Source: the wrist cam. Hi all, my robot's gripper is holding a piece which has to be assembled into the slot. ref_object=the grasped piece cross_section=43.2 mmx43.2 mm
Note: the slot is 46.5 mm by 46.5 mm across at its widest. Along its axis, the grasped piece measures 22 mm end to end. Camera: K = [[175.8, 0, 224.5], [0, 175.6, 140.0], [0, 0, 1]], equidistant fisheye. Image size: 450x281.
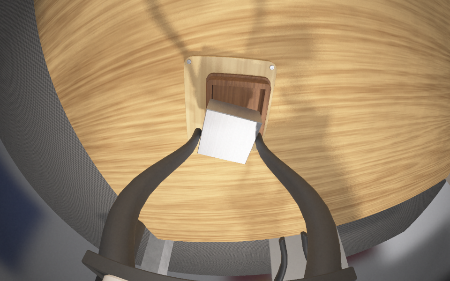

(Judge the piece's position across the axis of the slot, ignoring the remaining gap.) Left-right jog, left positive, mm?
-7.1 mm
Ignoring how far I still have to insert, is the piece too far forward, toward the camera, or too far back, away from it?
It's too far back.
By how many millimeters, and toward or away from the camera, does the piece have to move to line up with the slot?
10.8 mm toward the camera.
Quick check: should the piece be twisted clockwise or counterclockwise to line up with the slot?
counterclockwise
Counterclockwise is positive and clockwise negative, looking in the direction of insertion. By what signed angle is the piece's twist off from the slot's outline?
-11°
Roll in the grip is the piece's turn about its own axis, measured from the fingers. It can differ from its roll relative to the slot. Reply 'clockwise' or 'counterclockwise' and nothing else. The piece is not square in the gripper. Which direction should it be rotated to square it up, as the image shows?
counterclockwise
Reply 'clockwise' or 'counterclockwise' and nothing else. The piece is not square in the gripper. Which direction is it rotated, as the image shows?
clockwise
